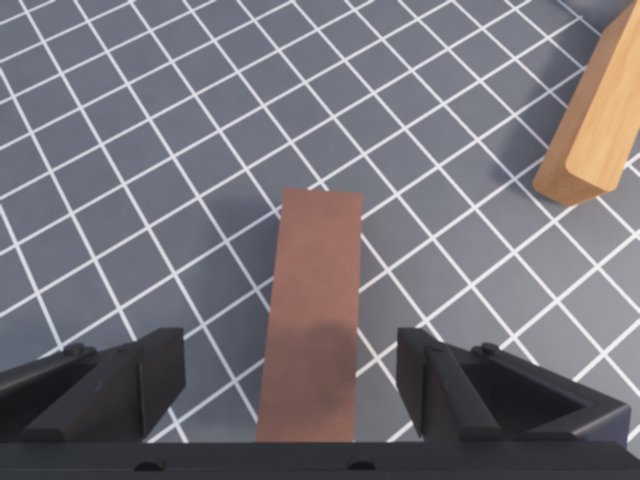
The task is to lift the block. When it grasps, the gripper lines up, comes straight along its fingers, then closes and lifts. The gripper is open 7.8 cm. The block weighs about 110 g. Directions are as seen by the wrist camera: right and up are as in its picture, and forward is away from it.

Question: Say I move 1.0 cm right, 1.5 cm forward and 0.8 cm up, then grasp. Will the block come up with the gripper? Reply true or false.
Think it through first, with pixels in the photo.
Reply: Open fingertips: (226, 323) and (409, 323)
Their height above the table: 3.0 cm
Way in: clear.
The fingers overlap it by 0.4 cm from their tips.
Width at the pads: 3.8 cm
Once gripped, the pads press on it about 5° from head-on.
Weight: about 110 g
Center of mass: (314, 306)
The pads can hold that.
Answer: true
